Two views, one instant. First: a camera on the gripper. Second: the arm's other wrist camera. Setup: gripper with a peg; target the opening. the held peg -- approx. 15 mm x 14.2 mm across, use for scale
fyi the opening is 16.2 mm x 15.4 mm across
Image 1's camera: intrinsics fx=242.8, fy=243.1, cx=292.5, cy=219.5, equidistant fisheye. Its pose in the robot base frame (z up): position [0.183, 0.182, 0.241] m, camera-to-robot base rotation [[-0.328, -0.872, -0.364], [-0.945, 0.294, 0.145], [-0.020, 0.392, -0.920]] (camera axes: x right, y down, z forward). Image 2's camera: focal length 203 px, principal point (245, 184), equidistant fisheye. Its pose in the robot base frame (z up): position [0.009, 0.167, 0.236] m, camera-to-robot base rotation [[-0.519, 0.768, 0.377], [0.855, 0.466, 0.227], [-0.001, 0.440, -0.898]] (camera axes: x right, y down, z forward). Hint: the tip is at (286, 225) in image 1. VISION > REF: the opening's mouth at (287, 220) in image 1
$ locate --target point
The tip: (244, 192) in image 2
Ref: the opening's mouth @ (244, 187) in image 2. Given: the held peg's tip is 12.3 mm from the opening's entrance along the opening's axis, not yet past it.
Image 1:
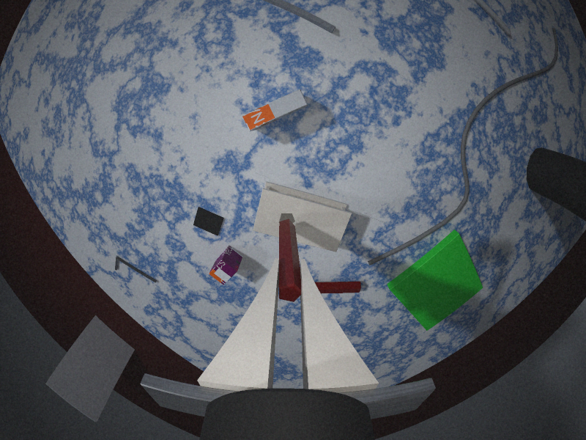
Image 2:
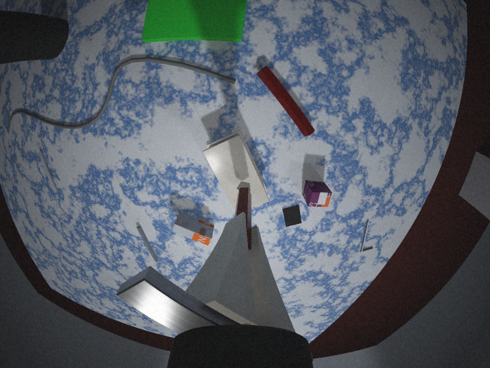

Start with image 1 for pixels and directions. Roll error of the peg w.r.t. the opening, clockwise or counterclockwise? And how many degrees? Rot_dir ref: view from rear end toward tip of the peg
15° counterclockwise
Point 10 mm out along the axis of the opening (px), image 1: (286, 224)
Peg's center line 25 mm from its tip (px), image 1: (287, 239)
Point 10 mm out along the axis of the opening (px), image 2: (244, 191)
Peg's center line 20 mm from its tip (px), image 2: (243, 200)
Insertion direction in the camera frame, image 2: [0.00, -0.44, 0.90]
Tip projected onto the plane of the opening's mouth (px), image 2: (244, 187)
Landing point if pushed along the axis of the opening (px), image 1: (286, 220)
